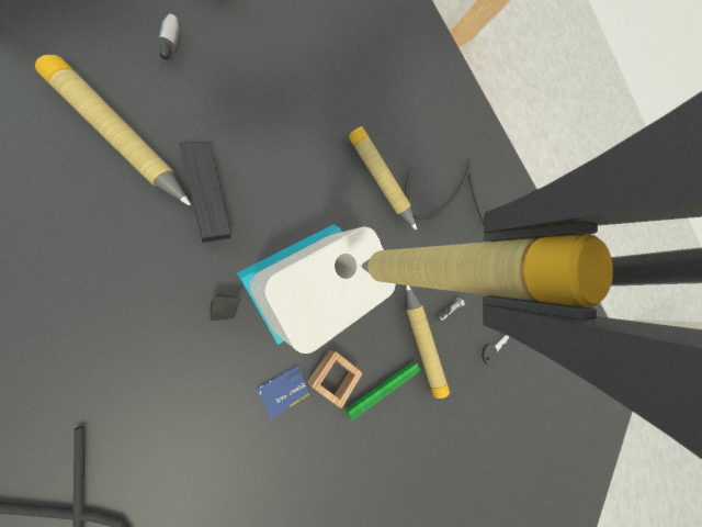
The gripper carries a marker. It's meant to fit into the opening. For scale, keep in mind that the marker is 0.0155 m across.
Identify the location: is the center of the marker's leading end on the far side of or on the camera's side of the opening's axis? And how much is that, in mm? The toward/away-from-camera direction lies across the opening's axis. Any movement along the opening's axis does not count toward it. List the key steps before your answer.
Leading end at (361, 265), opening at (346, 266)
Gap along the axis ≈ 22.7 mm
Pushed straight in, it lands at (342, 266)
Its miss has a component of 3.7 px towards the camera
Scale that way ≈ 1.36 px/mm
Offset = 3.7 / 1.36 = 2.7 mm
=> 2.7 mm to the camera's side

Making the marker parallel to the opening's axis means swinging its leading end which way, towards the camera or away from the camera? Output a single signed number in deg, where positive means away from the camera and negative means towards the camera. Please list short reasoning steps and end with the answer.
If it were straight, the marker would be seen about 32° from end-on
It's seen about 27° from end-on
Its back end leans 32 - 27 = 5° towards the camera, so its leading end points away from the camera
=> -5

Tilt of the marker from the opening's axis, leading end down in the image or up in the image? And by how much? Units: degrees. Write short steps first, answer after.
Leading end at (361, 265)
50 mm back along its center line: (417, 267)
If it were straight, that would be at (426, 264)
The difference has a component of 2.0 px down in the image
At about 2.47 px/mm, that's 2.0 / 2.47 = 0.8 mm
Its back end leans asin(0.8 / 50) = 1° that way, so its leading end points up in the image
=> 1° up
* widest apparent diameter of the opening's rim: 26 px
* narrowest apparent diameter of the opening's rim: 22 px
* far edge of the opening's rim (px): (356, 265)
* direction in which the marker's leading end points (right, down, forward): [-0.40, 0.00, 0.92]
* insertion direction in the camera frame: [-0.48, 0.02, 0.88]
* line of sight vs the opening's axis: 29°
